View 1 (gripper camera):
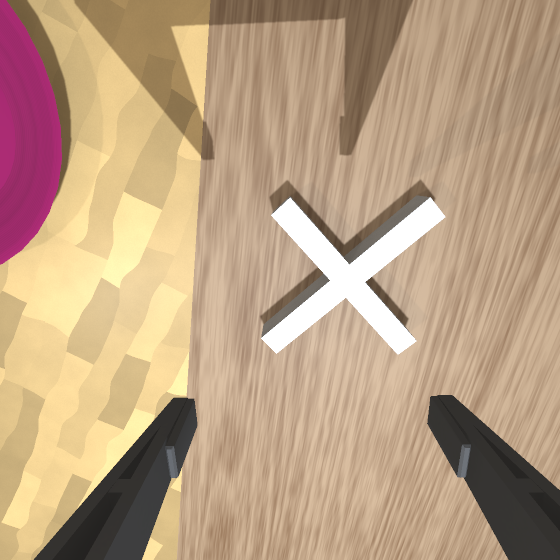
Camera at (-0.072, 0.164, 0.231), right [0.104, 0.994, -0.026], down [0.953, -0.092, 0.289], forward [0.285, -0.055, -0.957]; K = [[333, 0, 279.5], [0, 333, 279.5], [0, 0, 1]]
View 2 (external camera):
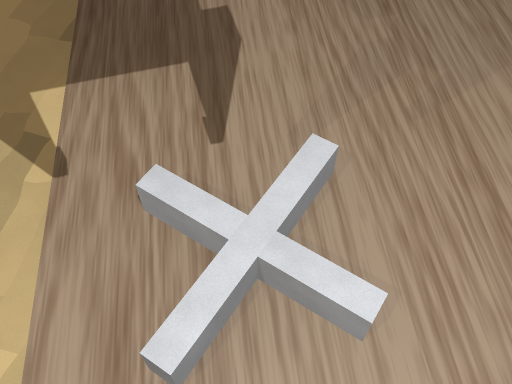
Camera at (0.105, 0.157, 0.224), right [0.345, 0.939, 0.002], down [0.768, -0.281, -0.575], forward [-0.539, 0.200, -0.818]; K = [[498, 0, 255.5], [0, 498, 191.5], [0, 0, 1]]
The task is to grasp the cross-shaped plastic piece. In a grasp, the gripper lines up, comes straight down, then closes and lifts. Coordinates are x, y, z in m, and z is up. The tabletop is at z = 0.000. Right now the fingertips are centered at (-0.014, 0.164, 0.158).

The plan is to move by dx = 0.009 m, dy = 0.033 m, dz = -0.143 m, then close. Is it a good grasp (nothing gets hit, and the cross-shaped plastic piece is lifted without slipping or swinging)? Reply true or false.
true

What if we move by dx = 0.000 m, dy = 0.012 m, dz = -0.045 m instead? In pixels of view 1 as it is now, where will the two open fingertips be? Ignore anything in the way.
(257, 331) and (412, 329)

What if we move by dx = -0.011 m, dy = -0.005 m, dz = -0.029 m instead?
(199, 329) and (379, 326)

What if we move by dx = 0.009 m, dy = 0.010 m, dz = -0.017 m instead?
(247, 396) and (440, 394)

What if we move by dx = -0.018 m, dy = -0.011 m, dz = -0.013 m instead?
(158, 329) and (369, 325)

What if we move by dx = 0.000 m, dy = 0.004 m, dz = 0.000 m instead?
(213, 411) and (445, 409)

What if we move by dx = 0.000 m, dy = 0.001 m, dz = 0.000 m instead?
(201, 410) and (433, 408)
